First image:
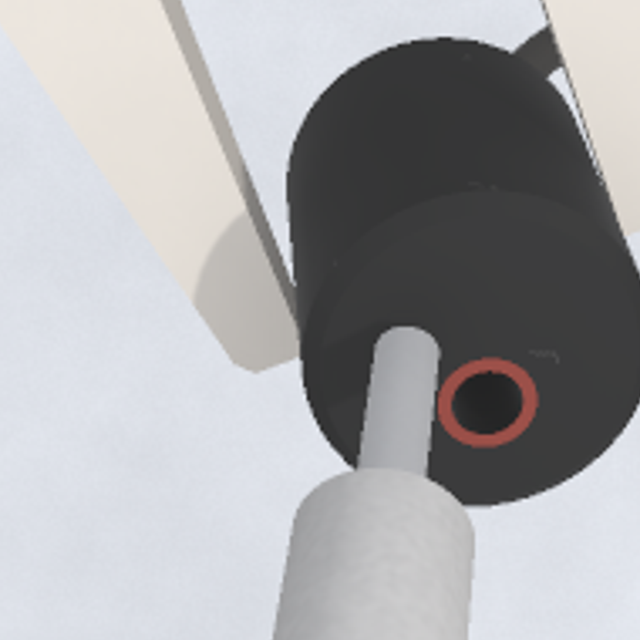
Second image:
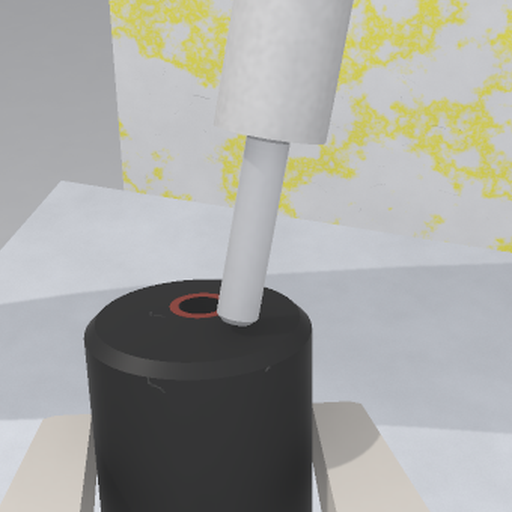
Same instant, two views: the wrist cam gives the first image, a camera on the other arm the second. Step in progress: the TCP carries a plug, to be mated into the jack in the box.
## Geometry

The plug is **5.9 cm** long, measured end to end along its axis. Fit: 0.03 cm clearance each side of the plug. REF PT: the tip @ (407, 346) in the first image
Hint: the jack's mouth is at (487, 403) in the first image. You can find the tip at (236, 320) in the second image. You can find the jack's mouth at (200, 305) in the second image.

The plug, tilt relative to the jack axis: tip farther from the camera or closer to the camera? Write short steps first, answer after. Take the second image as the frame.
If it were straight, the plug would be seen about 66° from end-on
It's seen about 73° from end-on
Its tail end leans 73 - 66 = 7° farther from the camera, so its tip points closer to the camera
Answer: Closer

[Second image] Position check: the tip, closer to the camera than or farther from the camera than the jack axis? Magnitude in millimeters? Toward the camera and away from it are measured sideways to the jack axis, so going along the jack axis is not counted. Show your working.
The second image: tip at (236, 320), jack at (200, 305)
The first image: tip at (407, 346), jack at (487, 403)
Let g be the gap along the axis, d the offset away from the second image's camera, and s the offset to the right in the second image
s ≈ 3.4 mm
In the second image it looks -1.6 mm out along the axis: 0.92 g + 0.39 d - 0.01 s = -1.6
In the first image it looks -4.6 mm out along the axis: 0.49 g + 0.87 d + 0.08 s = -4.6
Solving: g = 0.9 mm, d = -6.1 mm
Answer: Closer, 6.1 mm

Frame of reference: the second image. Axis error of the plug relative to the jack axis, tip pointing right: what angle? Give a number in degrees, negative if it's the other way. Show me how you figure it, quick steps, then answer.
Tip at (236, 320)
20 mm back along its center line: (273, 111)
If it were straight, that would be at (229, 112)
The difference has a component of 45.4 px right
At about 11.29 px/mm, that's 45.4 / 11.29 = 4.0 mm
Its tail end leans asin(4.0 / 20) = 12° that way, so its tip points left
Answer: -12
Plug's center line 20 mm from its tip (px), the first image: (380, 562)
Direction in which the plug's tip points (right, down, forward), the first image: [0.12, -0.67, 0.73]
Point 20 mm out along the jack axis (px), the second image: (191, 110)
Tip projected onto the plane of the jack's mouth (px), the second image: (236, 328)
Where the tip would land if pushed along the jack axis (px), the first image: (406, 340)

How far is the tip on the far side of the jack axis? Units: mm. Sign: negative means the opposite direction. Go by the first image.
-5.6

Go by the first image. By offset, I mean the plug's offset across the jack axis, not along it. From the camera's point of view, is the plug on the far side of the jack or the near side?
The near side
